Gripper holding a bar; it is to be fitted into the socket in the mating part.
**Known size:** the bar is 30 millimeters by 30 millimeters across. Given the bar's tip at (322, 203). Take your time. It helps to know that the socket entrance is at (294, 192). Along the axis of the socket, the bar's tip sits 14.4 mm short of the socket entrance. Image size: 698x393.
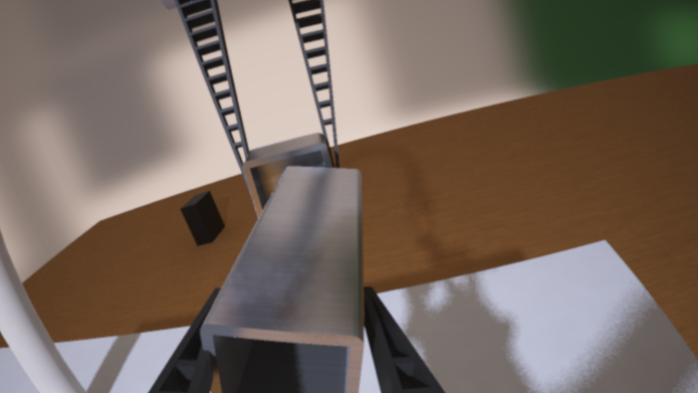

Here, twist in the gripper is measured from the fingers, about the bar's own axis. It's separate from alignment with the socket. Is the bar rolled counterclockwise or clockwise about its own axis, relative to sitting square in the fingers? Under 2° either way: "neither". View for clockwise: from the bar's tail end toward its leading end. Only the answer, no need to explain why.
neither
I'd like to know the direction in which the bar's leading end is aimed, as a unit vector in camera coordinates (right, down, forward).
[0.10, -0.41, 0.91]
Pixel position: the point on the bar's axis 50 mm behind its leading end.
(308, 265)
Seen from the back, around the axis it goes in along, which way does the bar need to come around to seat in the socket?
Counterclockwise
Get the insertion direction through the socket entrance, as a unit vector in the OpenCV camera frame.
[-0.05, -0.41, 0.91]
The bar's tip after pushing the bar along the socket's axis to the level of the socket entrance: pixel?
(320, 191)
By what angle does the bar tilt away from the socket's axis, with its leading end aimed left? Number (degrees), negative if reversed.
-8.2
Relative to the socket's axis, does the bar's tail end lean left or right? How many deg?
Left, 8.2°
